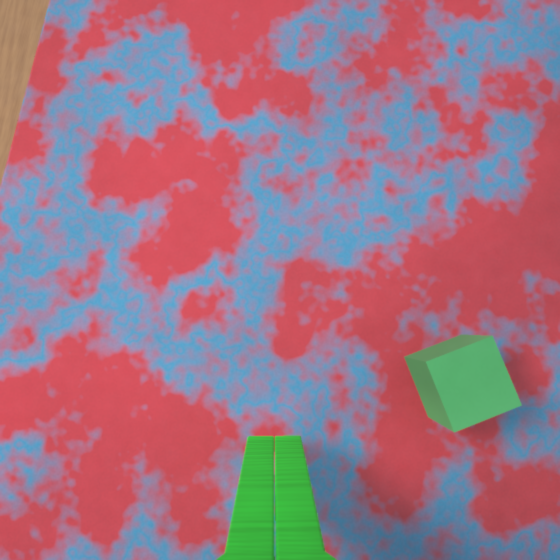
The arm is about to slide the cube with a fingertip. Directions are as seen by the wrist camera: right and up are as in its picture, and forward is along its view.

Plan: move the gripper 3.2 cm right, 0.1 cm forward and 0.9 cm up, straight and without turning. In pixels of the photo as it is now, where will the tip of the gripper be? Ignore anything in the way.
[378, 435]

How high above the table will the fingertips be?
1.4 cm

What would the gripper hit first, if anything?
Nothing
